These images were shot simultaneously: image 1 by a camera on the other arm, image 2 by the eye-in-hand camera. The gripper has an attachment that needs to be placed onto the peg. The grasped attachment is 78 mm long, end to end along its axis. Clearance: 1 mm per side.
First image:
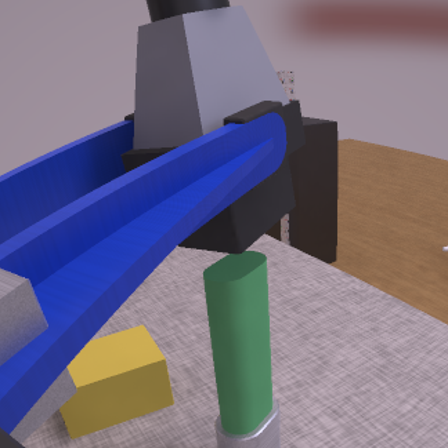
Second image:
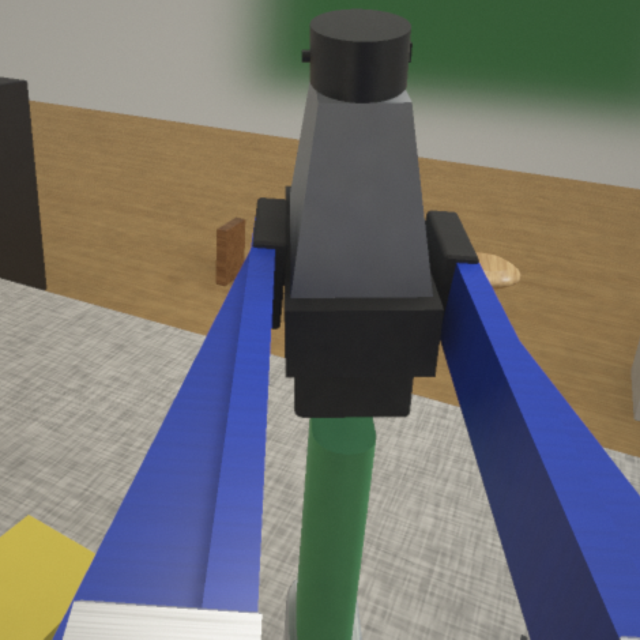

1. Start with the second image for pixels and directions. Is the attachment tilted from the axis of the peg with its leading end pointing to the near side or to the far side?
far side
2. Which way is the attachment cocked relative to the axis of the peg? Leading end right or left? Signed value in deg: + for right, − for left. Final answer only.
2.5
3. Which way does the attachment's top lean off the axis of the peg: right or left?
left
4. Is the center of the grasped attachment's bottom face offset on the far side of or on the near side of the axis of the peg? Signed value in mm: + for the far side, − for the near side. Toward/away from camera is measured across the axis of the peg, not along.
3.2
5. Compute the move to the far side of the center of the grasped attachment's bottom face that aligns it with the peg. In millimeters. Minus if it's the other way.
-3.2
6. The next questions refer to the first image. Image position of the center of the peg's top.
[235, 265]
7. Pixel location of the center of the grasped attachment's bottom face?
[238, 224]
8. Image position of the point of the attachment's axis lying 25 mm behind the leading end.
[222, 151]
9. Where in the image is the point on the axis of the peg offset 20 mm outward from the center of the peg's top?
[231, 207]
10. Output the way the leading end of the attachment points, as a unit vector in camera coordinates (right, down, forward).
[0.18, 0.80, 0.57]
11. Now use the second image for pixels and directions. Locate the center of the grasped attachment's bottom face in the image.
[346, 364]
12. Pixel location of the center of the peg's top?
[342, 419]
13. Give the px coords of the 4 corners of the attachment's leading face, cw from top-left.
[293, 320], [389, 319], [411, 418], [294, 418]
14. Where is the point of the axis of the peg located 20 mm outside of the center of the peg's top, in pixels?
[349, 346]
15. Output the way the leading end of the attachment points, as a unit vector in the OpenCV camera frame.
[0.02, 0.87, 0.50]
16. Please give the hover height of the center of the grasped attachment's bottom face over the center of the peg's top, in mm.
13.1
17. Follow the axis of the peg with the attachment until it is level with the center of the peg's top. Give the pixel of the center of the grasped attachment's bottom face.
[342, 411]
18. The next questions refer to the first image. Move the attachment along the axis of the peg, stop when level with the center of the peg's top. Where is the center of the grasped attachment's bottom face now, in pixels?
[241, 261]
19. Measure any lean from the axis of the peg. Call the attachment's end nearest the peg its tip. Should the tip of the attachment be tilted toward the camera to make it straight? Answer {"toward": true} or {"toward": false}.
{"toward": true}
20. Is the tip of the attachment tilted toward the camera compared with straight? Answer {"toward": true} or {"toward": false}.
{"toward": false}
